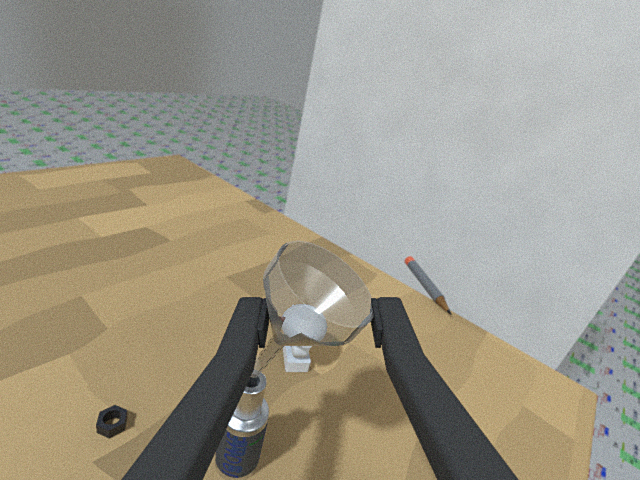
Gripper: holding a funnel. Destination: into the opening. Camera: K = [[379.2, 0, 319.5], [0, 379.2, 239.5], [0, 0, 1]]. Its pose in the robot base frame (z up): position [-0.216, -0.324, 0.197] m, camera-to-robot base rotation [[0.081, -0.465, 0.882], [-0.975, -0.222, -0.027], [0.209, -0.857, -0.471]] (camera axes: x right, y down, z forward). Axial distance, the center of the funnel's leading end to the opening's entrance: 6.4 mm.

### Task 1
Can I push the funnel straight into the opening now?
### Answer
Not yet. Tilt the funnel's rear end 21° to the left and 3° away from the viewer, pivoting on its lower end. Shift the funnel 1.2 mm away from the viewer. Then slide it straight in.
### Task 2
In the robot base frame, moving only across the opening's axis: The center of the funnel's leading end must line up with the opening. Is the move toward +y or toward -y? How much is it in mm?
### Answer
+y, 0.1 mm
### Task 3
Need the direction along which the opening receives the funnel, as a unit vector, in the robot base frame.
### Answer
[0.00, 0.00, -1.00]
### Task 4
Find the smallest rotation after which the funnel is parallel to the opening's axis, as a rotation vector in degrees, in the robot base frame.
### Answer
[-21, 0, 0]
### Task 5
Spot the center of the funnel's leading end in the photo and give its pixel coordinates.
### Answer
(252, 372)
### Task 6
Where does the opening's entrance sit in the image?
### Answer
(251, 380)
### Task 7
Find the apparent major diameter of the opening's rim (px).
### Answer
17 px
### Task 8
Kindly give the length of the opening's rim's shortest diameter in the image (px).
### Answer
14 px
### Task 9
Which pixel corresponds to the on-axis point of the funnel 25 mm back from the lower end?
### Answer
(281, 337)
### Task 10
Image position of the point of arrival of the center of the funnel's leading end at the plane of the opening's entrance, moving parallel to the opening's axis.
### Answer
(250, 382)
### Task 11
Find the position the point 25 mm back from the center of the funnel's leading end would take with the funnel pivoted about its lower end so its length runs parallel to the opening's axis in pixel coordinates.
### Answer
(260, 329)
